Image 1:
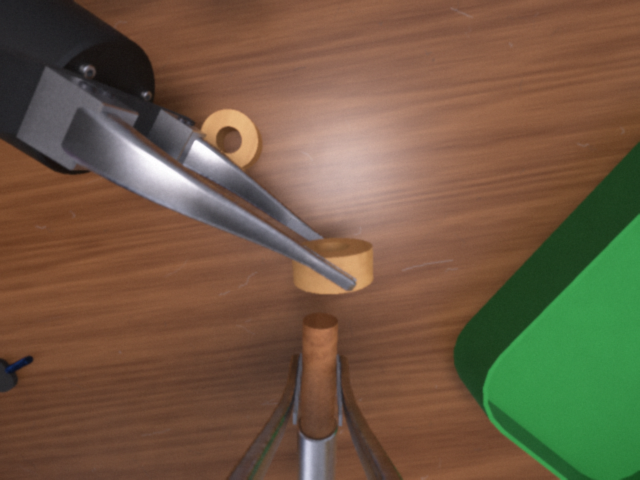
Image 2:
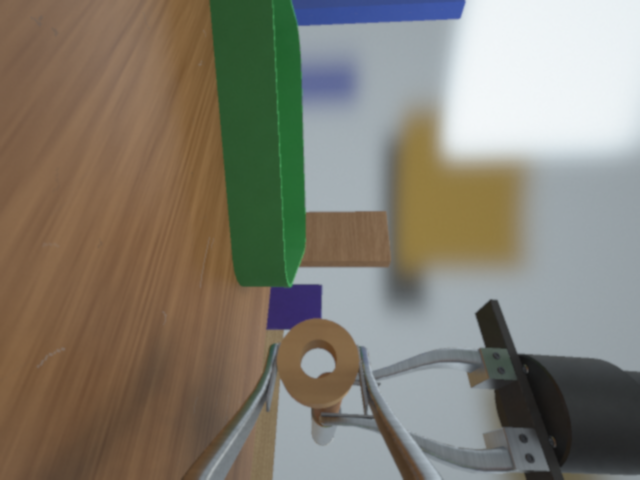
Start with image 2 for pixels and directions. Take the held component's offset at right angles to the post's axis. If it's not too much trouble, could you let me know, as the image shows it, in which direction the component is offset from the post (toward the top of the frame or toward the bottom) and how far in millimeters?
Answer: Toward the top of the frame, 5.1 mm
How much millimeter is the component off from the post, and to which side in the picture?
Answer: 5.6 mm to the left
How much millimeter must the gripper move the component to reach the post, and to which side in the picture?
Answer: 5.6 mm to the right
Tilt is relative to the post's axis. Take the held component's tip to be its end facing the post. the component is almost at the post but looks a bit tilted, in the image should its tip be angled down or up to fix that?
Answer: its tip should be angled down.
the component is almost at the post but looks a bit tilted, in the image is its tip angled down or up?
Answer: its tip is angled up.
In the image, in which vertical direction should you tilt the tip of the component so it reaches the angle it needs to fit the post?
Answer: Down
